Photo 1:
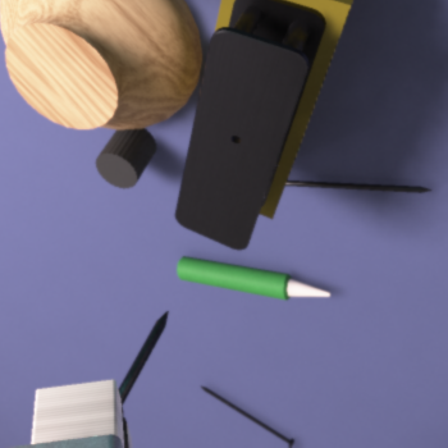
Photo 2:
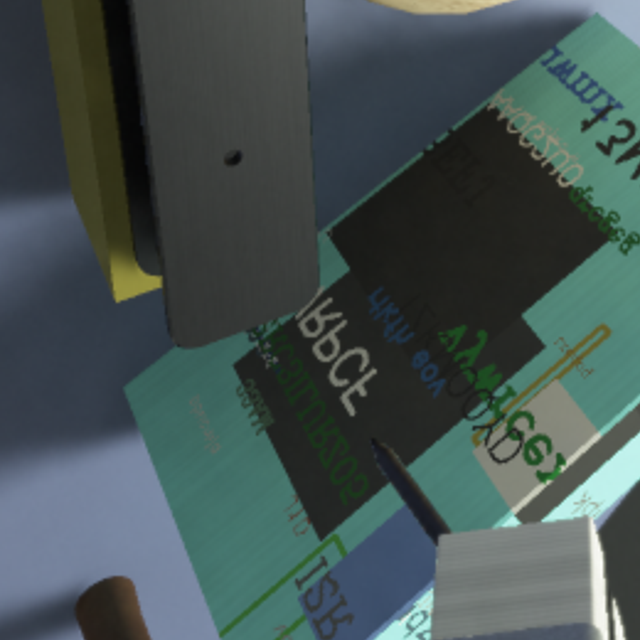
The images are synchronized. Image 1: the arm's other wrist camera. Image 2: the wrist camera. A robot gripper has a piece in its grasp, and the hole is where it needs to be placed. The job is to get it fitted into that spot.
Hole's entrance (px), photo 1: x=235, y=139
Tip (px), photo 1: x=168, y=311
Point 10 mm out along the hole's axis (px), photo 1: x=223, y=165
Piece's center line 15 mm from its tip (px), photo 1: x=131, y=376
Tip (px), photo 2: x=371, y=438
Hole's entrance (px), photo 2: x=233, y=157
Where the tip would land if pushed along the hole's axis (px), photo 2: x=213, y=167
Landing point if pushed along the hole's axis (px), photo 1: x=247, y=142
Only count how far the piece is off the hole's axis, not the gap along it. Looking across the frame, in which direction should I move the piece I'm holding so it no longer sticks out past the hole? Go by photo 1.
To the left.
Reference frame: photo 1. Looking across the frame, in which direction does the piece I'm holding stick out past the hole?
To the right.
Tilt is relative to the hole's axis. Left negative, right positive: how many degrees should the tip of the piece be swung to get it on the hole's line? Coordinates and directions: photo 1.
-3°
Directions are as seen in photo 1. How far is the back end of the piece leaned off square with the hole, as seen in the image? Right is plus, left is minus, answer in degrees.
-3°
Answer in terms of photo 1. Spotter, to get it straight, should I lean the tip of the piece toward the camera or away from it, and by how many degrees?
Away from the camera, 3°
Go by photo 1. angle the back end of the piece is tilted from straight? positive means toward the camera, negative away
-3°
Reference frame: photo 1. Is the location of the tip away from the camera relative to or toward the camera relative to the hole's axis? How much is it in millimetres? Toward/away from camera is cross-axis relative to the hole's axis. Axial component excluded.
Toward, 0.9 mm
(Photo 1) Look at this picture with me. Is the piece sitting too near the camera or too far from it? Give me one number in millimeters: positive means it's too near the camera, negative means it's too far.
+0.9 mm
